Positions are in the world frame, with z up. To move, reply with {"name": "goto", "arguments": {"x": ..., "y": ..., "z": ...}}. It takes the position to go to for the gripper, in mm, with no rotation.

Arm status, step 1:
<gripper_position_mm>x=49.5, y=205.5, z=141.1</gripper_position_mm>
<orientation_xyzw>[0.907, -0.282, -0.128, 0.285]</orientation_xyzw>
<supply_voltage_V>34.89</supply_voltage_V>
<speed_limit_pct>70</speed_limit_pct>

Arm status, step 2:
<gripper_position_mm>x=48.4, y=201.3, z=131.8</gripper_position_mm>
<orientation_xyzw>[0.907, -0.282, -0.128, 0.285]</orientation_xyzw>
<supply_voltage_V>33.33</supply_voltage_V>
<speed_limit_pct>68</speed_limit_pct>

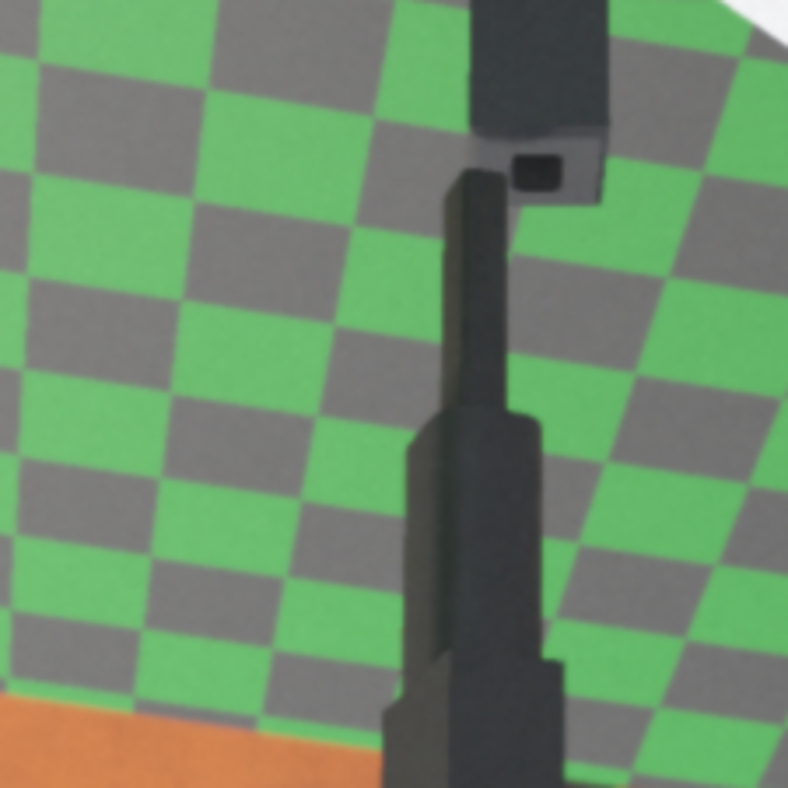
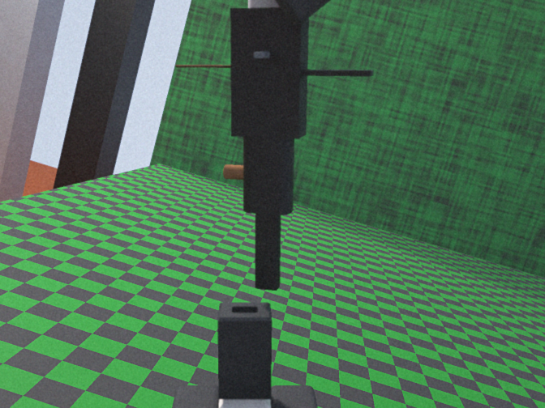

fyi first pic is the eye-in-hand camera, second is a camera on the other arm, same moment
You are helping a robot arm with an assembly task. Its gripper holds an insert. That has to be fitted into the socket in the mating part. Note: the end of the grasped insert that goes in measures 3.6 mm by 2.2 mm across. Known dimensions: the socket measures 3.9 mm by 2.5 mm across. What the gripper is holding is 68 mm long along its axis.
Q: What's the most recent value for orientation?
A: [0.907, -0.282, -0.128, 0.285]

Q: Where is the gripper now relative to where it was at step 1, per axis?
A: x=-1.1, y=-4.2, z=-9.3

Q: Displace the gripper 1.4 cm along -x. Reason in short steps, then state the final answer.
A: Now at x=48.4, y=201.3, z=131.8
Move by x=-14.0, y=0.0, z=0.0
x: 48.4 - 14.0 = 34.4
y: 201.3 + 0.0 = 201.3
z: 131.8 + 0.0 = 131.8
Answer: {"name": "goto", "arguments": {"x": 34.4, "y": 201.3, "z": 131.8}}
